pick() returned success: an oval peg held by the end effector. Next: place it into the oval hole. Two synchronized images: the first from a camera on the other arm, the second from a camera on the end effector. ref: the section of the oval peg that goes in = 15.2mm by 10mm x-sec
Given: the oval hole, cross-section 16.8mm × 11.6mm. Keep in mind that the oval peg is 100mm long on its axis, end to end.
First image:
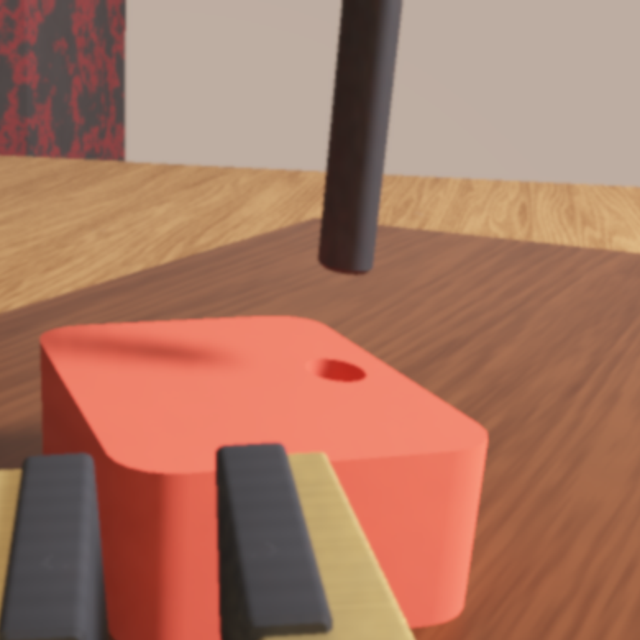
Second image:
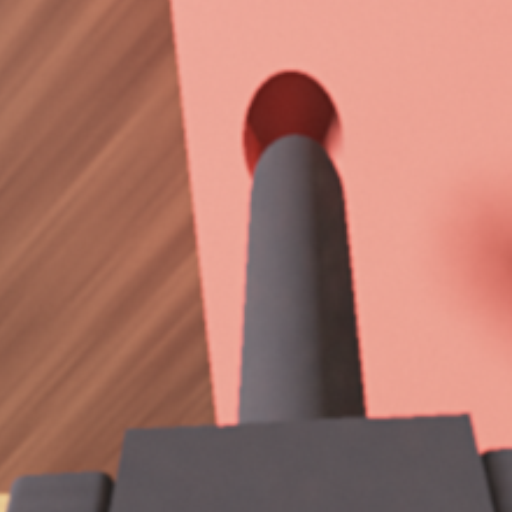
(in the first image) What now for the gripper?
It's lined up and straight, so guide it straight in.

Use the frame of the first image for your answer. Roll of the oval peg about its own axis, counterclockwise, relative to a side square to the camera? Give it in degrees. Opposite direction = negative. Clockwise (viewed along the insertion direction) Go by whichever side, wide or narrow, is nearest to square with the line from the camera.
23

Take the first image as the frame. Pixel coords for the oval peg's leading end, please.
[344, 268]

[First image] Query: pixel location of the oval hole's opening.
[335, 370]

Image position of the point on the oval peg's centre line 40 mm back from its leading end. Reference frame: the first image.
[366, 51]

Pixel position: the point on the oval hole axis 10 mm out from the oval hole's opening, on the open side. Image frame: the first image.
[339, 322]

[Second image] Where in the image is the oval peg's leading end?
[297, 205]

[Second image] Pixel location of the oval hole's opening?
[293, 143]

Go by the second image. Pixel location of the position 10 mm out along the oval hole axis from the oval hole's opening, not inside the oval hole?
[295, 171]

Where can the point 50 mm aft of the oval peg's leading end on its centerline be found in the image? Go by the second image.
[302, 426]

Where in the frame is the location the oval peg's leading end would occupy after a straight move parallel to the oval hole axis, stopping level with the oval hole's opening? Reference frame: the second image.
[292, 144]

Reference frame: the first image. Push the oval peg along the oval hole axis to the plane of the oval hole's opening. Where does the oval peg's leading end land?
[335, 369]
